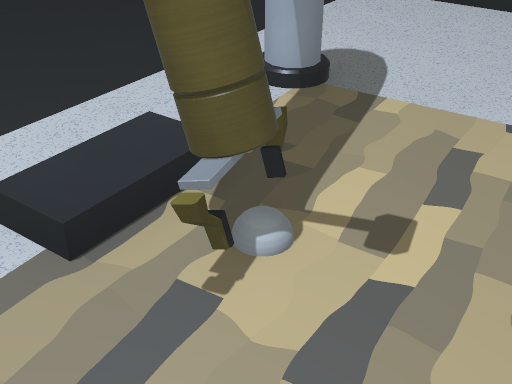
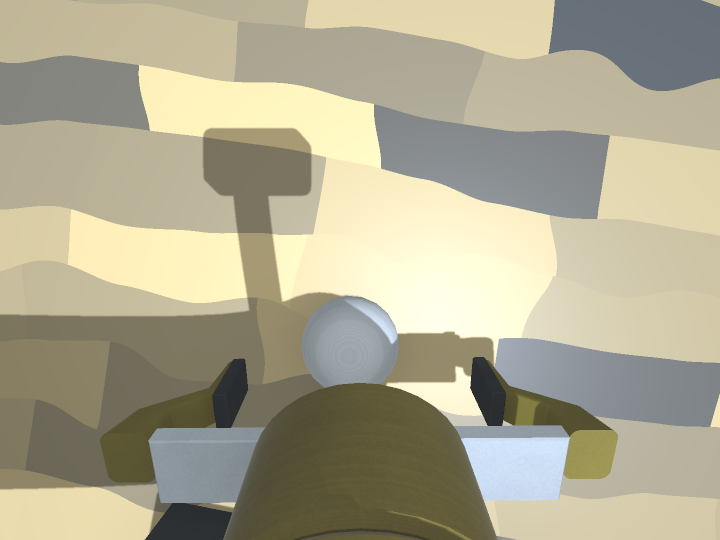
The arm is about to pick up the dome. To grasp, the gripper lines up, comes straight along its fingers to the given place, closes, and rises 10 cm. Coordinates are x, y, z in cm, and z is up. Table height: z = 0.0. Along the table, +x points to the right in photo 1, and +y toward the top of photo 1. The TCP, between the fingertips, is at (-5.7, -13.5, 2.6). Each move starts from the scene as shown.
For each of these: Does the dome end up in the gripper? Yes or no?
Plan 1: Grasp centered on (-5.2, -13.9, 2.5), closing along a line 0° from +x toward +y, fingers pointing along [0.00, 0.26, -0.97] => No
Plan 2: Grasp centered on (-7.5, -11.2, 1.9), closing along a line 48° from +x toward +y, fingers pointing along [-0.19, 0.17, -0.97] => No
